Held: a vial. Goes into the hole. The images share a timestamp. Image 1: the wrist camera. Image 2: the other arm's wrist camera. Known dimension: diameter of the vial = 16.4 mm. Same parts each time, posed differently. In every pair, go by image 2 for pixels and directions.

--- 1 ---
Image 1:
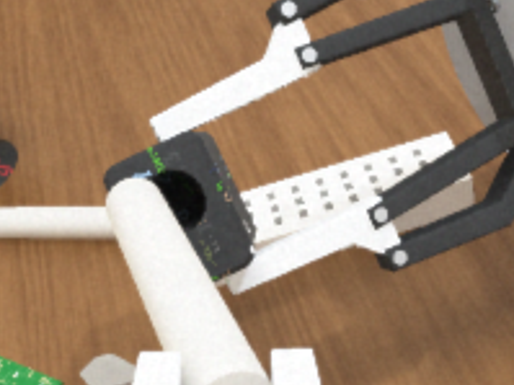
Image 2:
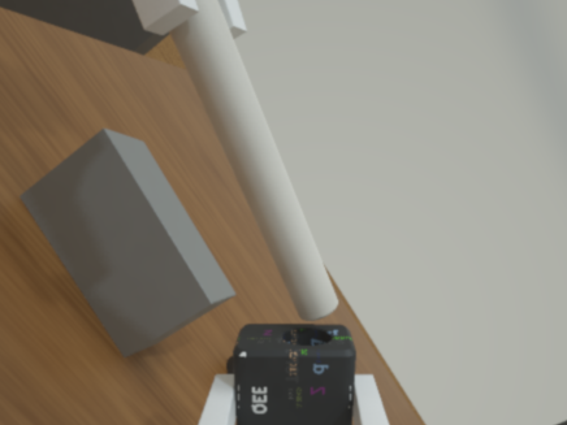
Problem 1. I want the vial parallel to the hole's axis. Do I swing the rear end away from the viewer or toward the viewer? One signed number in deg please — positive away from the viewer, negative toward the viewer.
9.8
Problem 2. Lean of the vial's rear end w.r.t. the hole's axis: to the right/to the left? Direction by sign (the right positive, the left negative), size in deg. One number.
-22.4
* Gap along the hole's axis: 7.3 mm

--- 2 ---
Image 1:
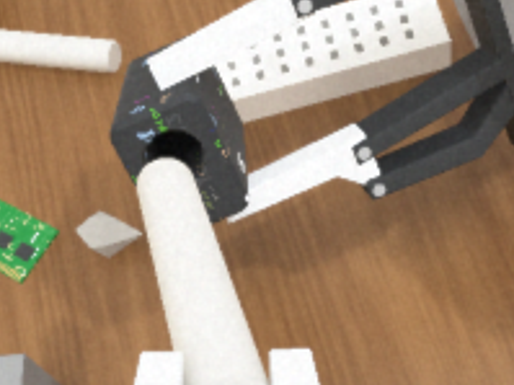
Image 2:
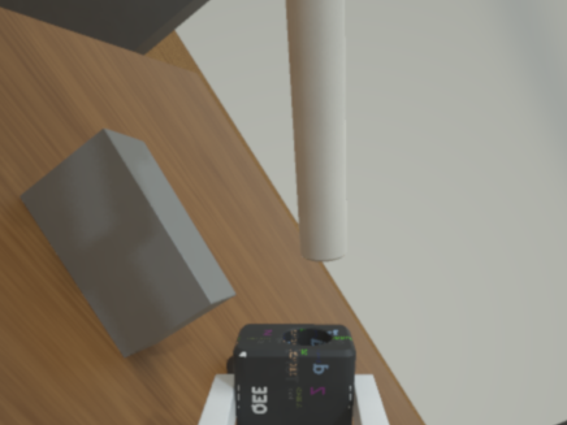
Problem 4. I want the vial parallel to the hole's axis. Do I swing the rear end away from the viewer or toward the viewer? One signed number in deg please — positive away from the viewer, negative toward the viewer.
8.7
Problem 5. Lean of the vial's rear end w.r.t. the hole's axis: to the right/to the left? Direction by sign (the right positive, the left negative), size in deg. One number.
-3.5
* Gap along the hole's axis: 31.0 mm

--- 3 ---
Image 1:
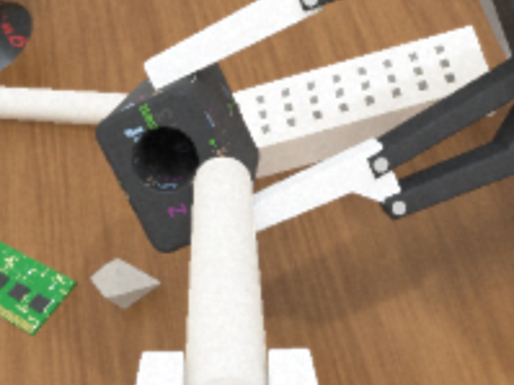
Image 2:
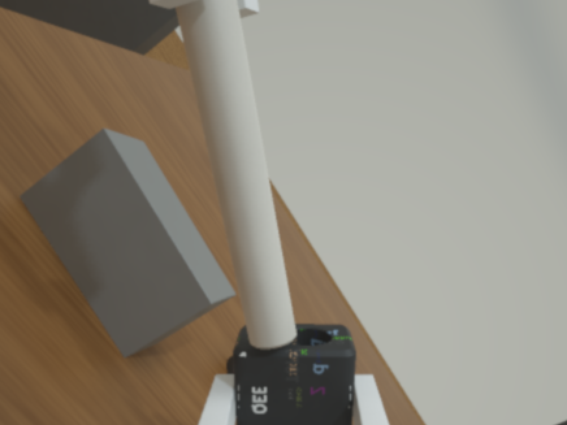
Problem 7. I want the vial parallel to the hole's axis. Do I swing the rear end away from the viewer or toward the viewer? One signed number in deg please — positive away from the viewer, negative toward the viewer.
1.1
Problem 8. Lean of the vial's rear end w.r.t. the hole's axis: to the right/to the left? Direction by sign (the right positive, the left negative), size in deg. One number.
-9.8
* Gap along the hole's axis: 3.2 mm
